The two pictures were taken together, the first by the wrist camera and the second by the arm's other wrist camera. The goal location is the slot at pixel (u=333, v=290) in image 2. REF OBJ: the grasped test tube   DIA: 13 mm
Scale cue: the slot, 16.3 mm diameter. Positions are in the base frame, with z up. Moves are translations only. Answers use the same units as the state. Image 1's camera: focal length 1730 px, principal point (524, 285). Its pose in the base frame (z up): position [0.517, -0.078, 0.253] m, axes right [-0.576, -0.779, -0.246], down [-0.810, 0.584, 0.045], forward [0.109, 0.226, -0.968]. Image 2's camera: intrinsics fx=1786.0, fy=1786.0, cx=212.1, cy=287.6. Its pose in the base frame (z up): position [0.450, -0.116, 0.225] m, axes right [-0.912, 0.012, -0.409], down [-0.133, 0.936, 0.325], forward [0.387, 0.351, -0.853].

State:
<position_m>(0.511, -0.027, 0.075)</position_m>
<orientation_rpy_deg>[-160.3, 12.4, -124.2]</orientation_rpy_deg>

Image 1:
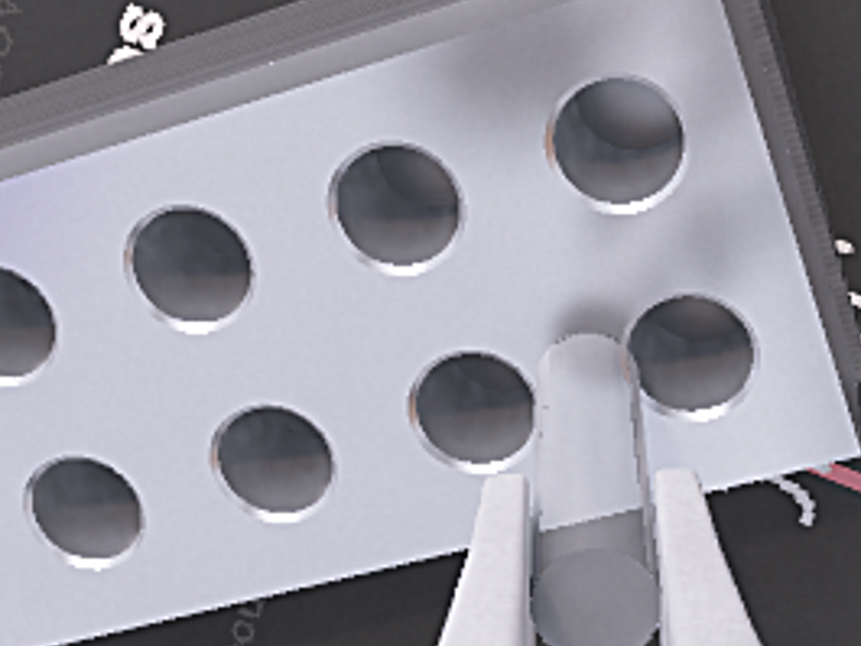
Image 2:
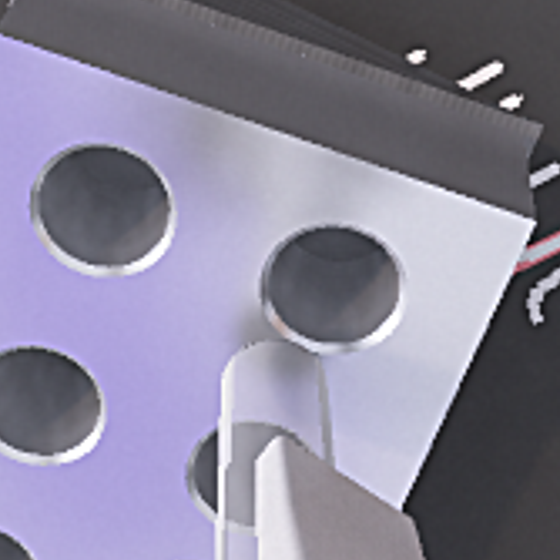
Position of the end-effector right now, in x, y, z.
(0.511, -0.027, 0.075)

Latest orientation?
[-160.3, 12.4, -124.2]

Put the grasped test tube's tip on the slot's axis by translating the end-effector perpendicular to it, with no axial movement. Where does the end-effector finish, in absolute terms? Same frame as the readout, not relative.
(0.504, -0.037, 0.074)
